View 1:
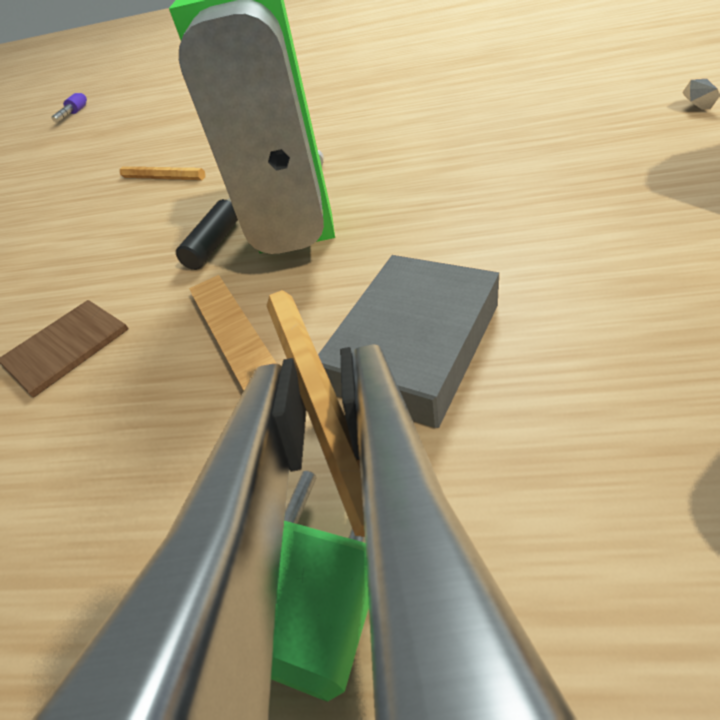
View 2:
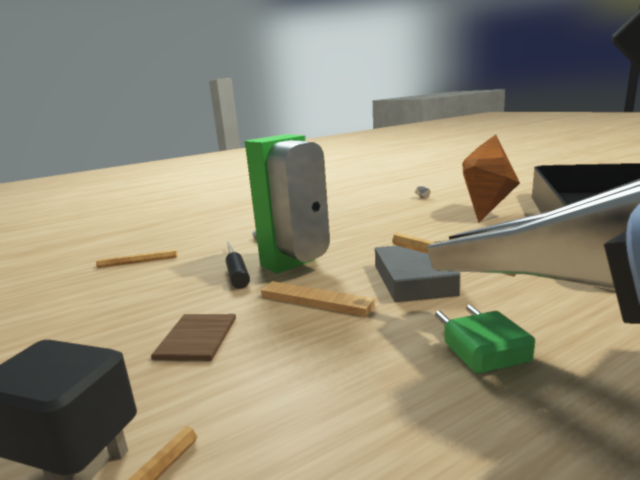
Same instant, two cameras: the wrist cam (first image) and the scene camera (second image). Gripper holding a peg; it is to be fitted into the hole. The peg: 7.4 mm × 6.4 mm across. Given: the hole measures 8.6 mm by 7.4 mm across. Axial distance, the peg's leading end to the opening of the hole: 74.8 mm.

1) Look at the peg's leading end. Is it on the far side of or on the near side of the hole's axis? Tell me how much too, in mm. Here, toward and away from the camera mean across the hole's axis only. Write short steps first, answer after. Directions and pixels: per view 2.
View 2: tip at [394, 238], hole at [316, 206]
View 1: tip at [279, 301], hole at [278, 160]
Let g be the gap along the axis, d the offset away from view 2's camera, and s the offset downward in view 2
s ≈ 6.8 mm
In view 2 it looks 49.3 mm out along the axis: 0.64 g + 0.77 d - 0.01 s = 49.3
In view 1 it looks 0.9 mm across the axis (right is positive): 0.99 d - 0.13 s = 0.9
Solving: g = 75.0 mm, d = 1.8 mm
=> 1.8 mm to the far side

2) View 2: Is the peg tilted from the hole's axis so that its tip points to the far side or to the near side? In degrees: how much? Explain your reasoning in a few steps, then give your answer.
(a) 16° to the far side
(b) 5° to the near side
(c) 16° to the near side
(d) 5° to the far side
Tip at [394, 238]
10 mm back along its center line: [410, 242]
If it were straight, that would be at [408, 242]
The difference has a component of 2.9 px to the far side
At about 1.09 px/mm, that's 2.9 / 1.09 = 2.7 mm
Its tail end leans asin(2.7 / 10) = 16° that way, so its tip points to the near side
=> c

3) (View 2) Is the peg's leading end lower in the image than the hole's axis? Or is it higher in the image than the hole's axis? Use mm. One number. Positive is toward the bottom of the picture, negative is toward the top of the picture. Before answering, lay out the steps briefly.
Tip at [394, 238], hole at [316, 206]
Gap along the axis ≈ 74.8 mm
Pushed straight in, it lands at [315, 216]
Its miss has a component of 9.5 px toward the bottom of the picture
Scale that way ≈ 1.4 px/mm
Offset = 9.5 / 1.4 = 6.8 mm
=> 6.8
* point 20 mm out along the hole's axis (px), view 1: [278, 184]
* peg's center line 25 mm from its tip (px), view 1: [306, 366]
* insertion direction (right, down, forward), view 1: [-0.10, -0.70, 0.70]
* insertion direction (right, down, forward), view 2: [-0.61, -0.21, 0.77]
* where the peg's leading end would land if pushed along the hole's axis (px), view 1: [280, 178]

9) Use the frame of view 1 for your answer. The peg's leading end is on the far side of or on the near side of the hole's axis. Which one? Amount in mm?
7.0 mm to the far side

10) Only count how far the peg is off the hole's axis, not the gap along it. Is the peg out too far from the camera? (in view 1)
Yes
